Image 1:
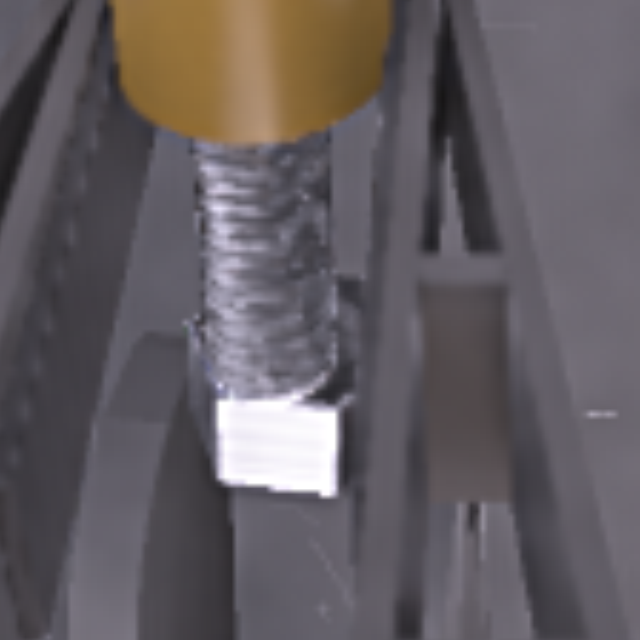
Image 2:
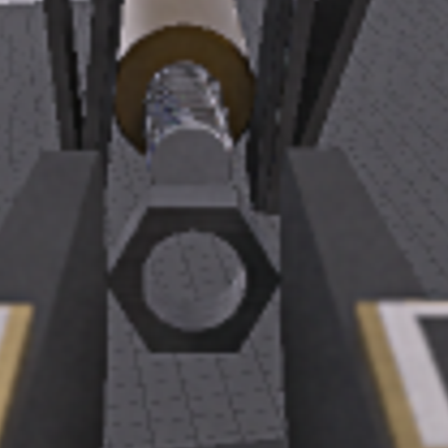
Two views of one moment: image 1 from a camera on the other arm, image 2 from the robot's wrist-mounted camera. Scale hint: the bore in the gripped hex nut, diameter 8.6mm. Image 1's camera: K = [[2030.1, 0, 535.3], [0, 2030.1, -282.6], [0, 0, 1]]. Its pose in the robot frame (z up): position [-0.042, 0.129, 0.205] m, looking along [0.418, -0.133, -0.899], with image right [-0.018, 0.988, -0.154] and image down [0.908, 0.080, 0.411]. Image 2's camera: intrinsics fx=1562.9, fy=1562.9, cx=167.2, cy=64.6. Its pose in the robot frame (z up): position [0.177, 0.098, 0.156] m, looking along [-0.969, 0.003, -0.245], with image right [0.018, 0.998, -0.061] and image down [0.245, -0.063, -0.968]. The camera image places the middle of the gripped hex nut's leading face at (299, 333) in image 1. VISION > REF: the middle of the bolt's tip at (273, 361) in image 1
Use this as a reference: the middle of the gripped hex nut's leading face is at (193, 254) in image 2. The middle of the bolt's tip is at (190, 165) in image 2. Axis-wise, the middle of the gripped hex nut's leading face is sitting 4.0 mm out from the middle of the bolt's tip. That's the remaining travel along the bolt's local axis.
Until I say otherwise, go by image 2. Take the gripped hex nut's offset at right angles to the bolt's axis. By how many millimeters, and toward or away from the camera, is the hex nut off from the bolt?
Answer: 6.8 mm away from the camera.

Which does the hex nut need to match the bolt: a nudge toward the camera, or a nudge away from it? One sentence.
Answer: It needs a nudge toward the camera.

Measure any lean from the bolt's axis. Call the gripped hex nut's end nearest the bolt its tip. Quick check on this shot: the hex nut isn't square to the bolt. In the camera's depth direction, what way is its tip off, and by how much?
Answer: Away from the camera, 3°
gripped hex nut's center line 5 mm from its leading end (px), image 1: (298, 394)
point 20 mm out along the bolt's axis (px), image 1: (285, 597)
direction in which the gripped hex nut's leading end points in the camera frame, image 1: [0.05, -0.92, -0.39]
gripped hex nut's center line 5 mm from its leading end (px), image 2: (193, 273)
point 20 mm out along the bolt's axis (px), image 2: (199, 250)
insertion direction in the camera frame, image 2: [-0.02, -0.26, 0.97]
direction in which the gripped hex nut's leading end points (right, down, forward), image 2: [0.01, -0.21, 0.98]
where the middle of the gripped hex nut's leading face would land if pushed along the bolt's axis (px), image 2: (191, 237)
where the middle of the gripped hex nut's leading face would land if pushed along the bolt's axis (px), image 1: (297, 285)

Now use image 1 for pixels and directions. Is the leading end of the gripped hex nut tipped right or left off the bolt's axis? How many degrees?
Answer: 2° right

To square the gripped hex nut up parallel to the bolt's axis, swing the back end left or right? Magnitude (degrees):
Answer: 2° right
